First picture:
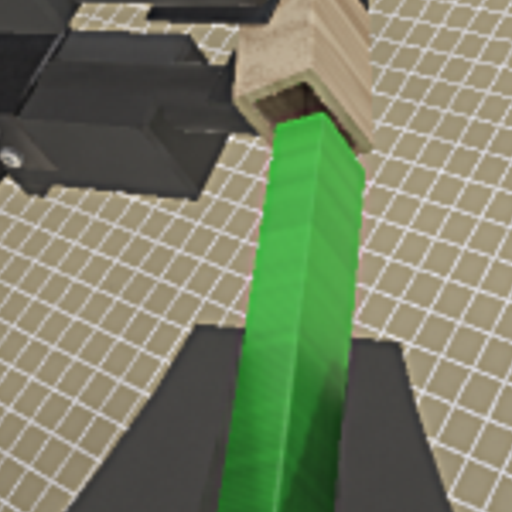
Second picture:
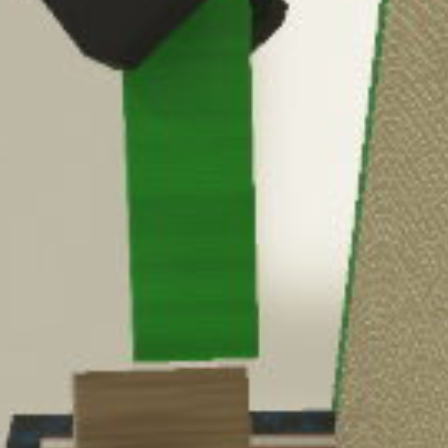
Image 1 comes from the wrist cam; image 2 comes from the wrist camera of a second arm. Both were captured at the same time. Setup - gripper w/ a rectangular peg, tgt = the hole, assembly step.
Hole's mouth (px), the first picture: (304, 125)
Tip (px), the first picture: (321, 149)
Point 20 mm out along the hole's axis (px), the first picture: (302, 243)
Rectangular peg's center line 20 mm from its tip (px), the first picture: (306, 273)
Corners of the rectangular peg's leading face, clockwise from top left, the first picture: (274, 125), (324, 112), (367, 172), (318, 185)
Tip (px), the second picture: (194, 358)
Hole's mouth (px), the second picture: (156, 370)
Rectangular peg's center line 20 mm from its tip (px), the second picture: (188, 180)
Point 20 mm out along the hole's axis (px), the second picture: (149, 194)
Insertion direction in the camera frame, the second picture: [0.04, 1.00, -0.03]
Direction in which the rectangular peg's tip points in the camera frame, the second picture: [0.04, 1.00, 0.07]
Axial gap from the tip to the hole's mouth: 1.2 mm
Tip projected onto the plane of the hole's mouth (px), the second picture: (194, 368)
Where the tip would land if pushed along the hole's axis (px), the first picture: (321, 143)
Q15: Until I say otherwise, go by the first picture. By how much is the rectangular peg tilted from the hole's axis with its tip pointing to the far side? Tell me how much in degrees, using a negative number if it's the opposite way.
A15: -2
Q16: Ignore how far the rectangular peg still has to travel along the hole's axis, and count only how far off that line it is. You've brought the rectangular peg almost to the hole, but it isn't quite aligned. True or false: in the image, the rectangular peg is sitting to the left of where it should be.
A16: False
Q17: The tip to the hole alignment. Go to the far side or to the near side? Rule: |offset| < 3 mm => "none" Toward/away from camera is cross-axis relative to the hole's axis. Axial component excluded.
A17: Near side
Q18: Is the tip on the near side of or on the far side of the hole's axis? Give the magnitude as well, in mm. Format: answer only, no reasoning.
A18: 3.7 mm to the far side
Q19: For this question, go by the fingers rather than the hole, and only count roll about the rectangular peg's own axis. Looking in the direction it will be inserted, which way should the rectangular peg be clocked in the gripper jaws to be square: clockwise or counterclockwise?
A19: Clockwise
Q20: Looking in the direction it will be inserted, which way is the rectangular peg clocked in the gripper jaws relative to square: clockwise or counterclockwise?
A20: Counterclockwise
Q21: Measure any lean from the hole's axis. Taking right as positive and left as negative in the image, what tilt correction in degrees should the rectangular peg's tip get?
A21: -5°
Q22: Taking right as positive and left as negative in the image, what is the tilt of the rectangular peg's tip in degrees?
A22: 5°
